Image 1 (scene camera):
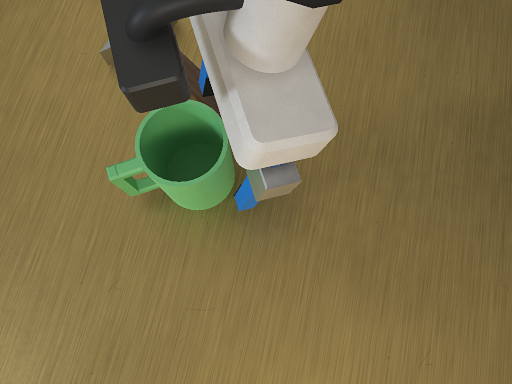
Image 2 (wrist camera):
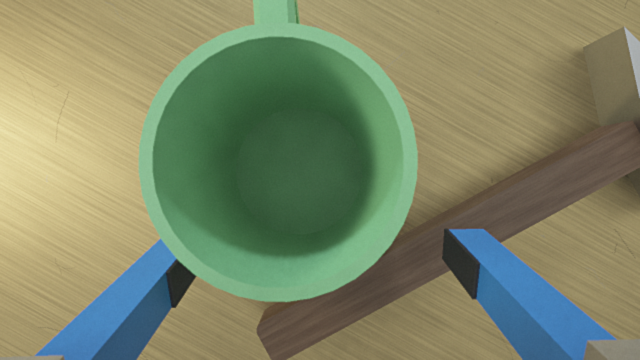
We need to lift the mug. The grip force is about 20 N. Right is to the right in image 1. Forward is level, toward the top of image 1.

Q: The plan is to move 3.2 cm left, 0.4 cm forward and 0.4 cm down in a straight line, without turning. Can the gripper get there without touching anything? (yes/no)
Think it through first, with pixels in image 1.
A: Path of the gripper's tip: (224, 143) to (190, 140)
Height above the table: 3.3 cm to 2.9 cm
After 1.6 cm, a finger hits the mug at (216, 193).
Answer: no
